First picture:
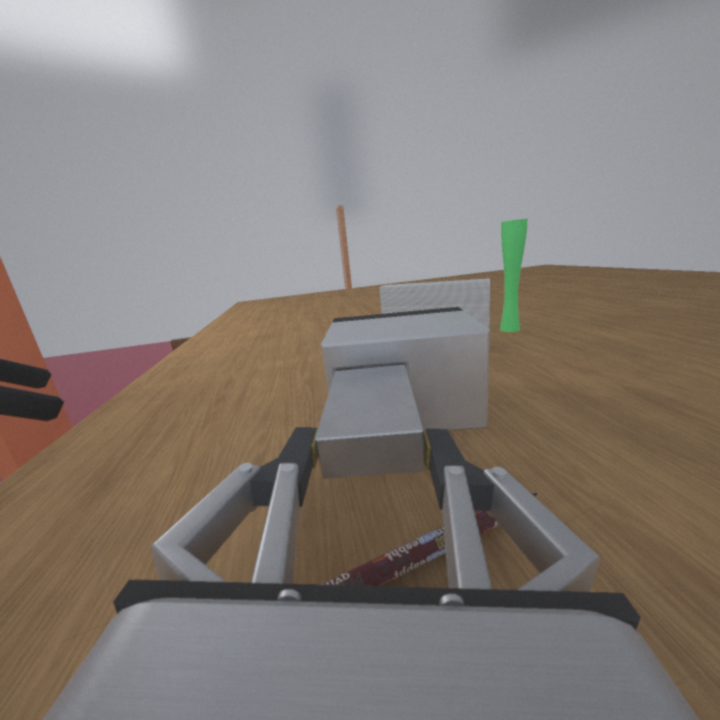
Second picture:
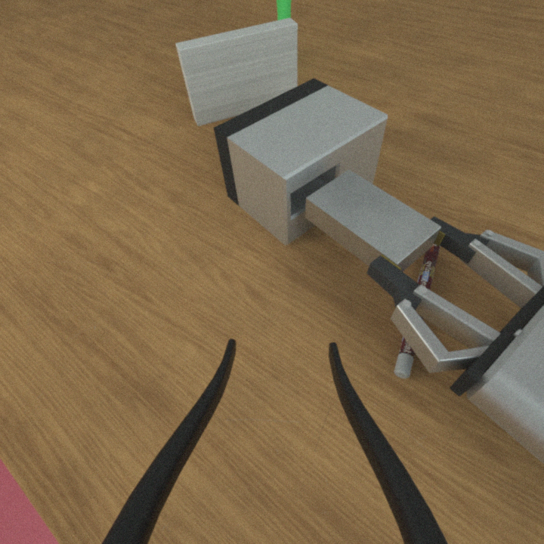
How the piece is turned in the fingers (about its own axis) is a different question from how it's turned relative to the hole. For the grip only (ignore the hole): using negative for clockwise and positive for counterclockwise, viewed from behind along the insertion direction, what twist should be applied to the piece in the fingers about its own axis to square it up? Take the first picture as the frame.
-6°
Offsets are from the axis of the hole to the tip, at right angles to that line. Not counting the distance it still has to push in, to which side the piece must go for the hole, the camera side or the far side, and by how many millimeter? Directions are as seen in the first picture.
To the far side, 5.8 mm.
